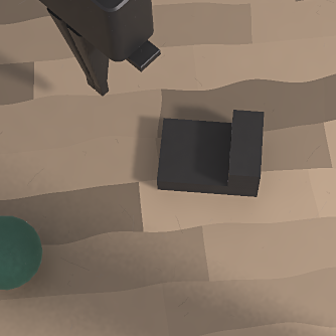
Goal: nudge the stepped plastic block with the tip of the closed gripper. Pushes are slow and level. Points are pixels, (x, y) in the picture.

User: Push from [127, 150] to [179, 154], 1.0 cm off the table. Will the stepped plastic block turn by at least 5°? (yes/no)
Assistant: no
